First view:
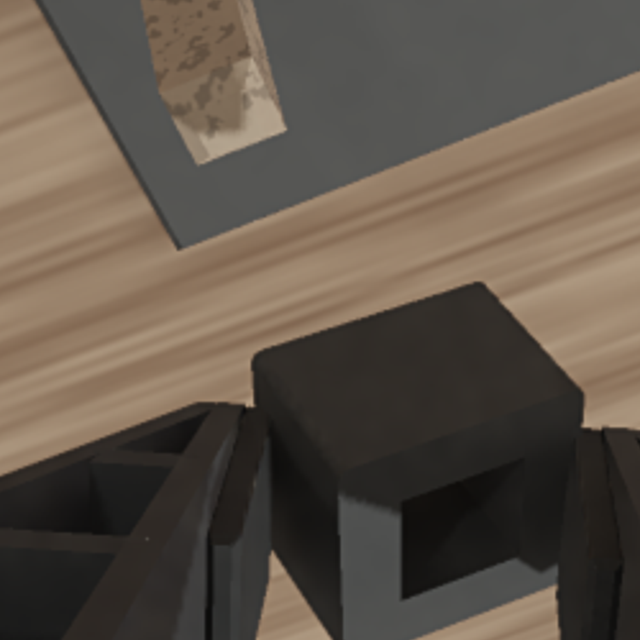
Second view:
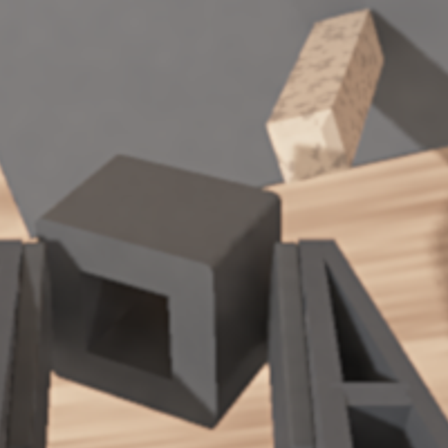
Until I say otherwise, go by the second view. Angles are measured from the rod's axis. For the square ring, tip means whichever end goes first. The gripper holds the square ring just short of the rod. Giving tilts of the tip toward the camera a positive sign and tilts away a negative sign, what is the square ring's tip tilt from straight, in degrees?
+10°
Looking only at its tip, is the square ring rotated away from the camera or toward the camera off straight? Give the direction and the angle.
Toward the camera, 10°
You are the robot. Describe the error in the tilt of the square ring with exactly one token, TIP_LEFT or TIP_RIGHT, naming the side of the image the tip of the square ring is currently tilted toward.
TIP_RIGHT
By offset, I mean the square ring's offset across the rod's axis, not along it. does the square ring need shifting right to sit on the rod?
yes
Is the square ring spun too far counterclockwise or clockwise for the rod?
Clockwise
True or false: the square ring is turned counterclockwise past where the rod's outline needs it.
False
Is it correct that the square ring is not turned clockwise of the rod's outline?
No
